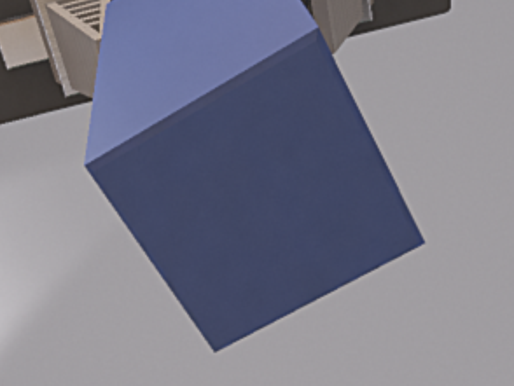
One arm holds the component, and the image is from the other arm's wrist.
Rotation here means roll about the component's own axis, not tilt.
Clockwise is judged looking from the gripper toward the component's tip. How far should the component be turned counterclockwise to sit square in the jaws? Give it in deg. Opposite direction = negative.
+16.9

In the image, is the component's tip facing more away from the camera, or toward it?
Toward

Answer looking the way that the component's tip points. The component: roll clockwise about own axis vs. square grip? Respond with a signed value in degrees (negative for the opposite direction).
+16.9

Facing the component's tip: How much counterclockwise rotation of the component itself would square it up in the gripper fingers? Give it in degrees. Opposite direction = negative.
-16.9

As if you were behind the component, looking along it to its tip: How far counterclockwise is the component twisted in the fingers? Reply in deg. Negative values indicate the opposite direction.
-16.9
